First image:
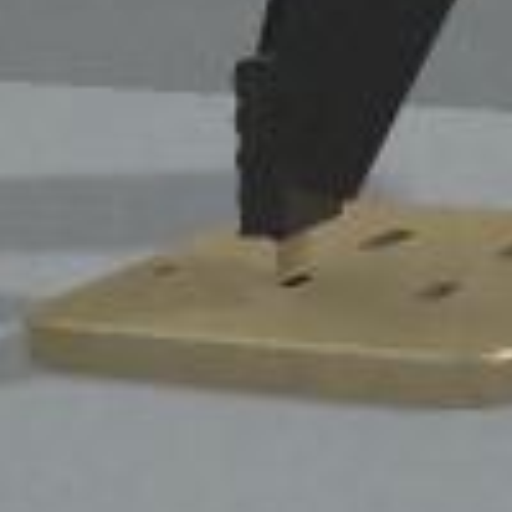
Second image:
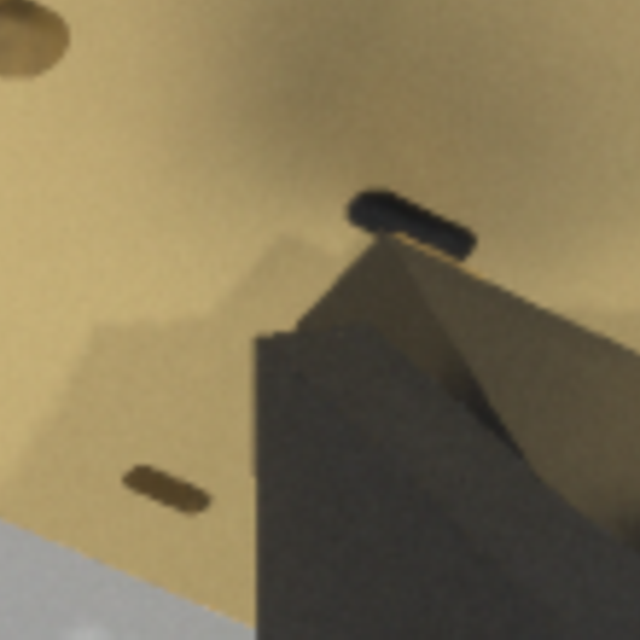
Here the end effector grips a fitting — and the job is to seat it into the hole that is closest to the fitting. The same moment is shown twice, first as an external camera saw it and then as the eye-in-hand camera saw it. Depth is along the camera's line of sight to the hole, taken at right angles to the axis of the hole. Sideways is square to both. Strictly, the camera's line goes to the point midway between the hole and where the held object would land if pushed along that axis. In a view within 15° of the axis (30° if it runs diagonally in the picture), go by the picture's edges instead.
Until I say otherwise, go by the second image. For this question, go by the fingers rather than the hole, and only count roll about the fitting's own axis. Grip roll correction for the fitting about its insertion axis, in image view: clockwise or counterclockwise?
counterclockwise
